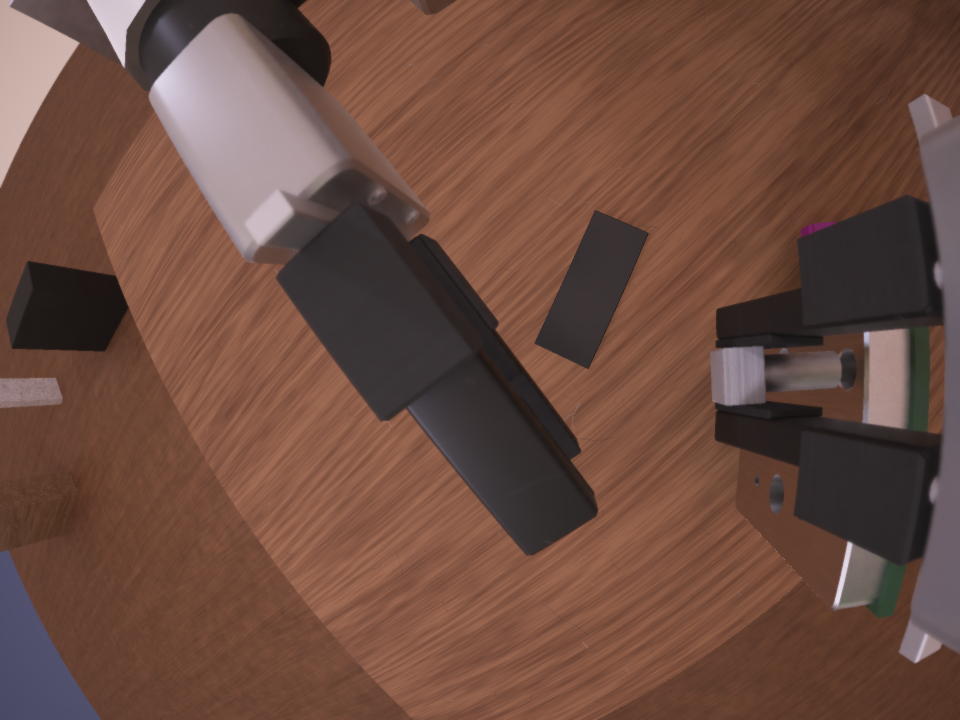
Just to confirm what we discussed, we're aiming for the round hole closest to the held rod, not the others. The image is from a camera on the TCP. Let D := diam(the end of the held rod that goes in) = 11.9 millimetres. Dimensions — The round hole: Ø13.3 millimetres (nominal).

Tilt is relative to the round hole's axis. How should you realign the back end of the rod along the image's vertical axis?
Tilt it up

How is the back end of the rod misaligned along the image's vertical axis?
Tilted down

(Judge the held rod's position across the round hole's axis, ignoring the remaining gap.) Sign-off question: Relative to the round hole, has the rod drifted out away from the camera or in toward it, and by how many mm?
In toward the camera, 3.3 mm
